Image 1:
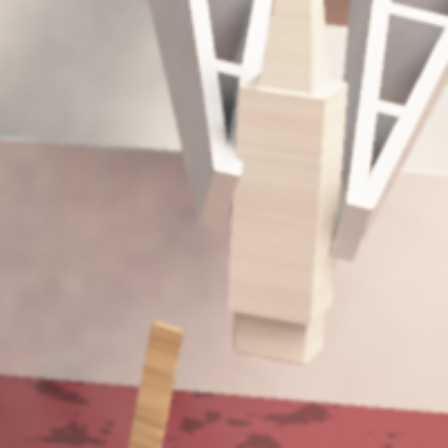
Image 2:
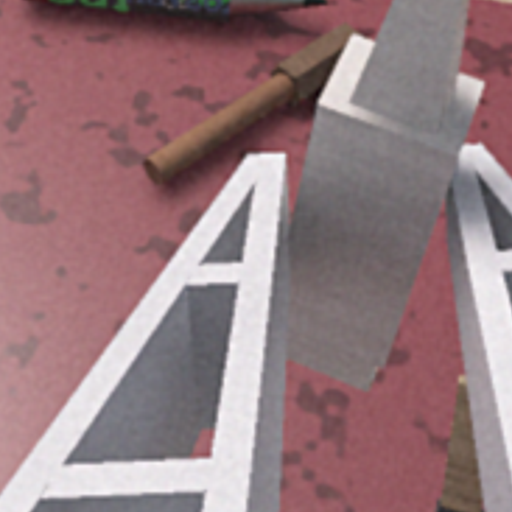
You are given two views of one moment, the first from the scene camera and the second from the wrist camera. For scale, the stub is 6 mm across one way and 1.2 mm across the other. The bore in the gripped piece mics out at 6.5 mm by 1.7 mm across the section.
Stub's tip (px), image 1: (168, 325)
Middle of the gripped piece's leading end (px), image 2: (329, 342)
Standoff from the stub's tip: 1.5 mm
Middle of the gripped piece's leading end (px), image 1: (277, 350)
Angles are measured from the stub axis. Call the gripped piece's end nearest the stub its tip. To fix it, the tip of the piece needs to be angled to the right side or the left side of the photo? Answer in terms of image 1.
It needs to be angled to the left side.
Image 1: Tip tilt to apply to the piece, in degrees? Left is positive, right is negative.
+8°
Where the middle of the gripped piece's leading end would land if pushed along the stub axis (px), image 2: (329, 349)
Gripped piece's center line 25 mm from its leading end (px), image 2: (363, 229)
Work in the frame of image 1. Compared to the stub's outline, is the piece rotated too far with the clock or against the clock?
with
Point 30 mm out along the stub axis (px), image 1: (197, 174)
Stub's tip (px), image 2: (481, 383)
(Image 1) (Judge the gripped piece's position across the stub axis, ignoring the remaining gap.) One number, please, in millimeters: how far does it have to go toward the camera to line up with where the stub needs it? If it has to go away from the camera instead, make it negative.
-4.0 mm
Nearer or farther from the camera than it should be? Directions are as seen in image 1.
nearer
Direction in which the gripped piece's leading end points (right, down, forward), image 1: [-0.02, 0.93, 0.37]
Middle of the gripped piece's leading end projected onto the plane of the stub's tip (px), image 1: (275, 357)
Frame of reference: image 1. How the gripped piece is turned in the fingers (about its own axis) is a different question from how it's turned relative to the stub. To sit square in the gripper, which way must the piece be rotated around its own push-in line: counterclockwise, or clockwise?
It must be rotated counterclockwise, by 20 degrees.
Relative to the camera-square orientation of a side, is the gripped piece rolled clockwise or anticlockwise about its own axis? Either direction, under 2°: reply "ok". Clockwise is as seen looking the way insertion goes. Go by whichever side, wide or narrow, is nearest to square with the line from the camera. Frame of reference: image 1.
Clockwise
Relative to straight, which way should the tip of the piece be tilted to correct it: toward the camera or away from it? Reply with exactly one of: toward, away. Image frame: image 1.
away
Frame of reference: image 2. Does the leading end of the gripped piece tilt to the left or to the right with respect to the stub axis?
Left
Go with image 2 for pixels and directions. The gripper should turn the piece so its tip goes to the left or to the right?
So the tip goes to the right.
